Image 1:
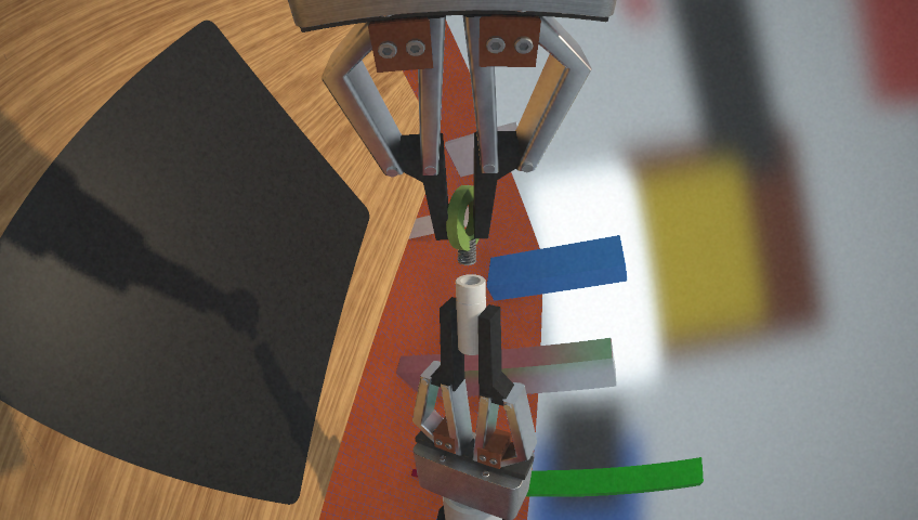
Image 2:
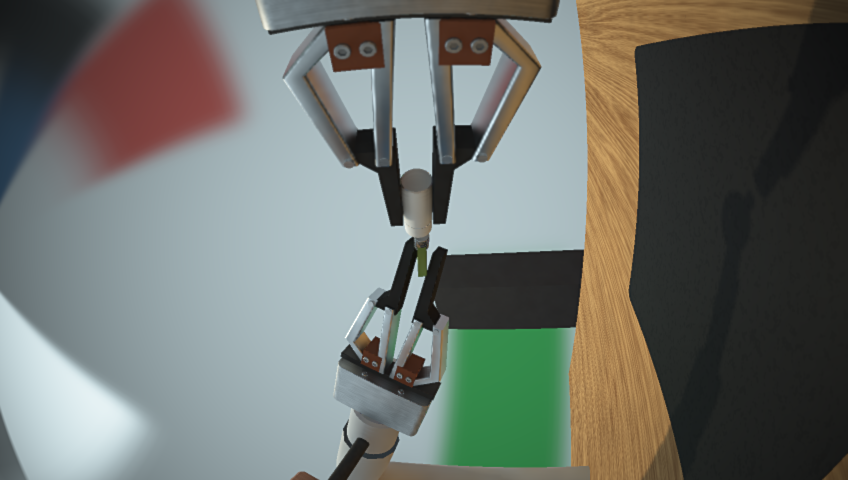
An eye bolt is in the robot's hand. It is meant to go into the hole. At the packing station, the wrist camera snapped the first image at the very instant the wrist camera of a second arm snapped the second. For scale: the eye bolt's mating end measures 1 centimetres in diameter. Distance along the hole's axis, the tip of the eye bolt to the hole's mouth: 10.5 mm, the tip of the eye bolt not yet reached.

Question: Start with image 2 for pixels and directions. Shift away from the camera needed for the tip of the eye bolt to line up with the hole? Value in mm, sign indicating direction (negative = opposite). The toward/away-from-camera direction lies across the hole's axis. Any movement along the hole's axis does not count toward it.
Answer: 0
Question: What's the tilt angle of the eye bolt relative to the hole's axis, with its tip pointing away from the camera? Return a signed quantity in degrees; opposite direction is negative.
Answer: -1
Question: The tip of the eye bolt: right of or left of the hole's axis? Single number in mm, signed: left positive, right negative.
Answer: -2
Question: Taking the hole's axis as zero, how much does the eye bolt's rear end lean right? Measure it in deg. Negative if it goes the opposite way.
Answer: -1
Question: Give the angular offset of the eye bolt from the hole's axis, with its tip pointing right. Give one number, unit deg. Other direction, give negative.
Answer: 1
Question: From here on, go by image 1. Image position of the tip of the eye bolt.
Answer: (466, 261)
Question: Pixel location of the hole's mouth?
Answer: (470, 280)
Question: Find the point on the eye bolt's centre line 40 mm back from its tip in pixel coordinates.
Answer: (466, 187)
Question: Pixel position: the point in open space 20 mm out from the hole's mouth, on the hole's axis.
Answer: (469, 245)
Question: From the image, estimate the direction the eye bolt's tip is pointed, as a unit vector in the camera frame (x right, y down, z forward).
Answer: [0.01, 0.93, 0.37]
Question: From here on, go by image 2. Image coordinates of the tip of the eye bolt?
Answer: (421, 235)
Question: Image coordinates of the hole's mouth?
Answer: (418, 226)
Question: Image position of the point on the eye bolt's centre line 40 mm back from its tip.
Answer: (421, 262)
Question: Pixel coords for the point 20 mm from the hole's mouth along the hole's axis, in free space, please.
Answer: (419, 242)
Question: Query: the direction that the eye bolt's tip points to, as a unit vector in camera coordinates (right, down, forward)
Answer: [0.01, -0.49, -0.87]
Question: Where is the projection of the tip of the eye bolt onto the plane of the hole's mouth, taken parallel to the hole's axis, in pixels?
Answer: (421, 226)
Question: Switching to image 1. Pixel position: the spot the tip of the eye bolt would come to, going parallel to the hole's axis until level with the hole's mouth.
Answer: (467, 279)
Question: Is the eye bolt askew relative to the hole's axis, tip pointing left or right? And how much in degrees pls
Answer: left, 1 degree
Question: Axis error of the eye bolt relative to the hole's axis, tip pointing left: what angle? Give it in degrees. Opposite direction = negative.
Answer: 1
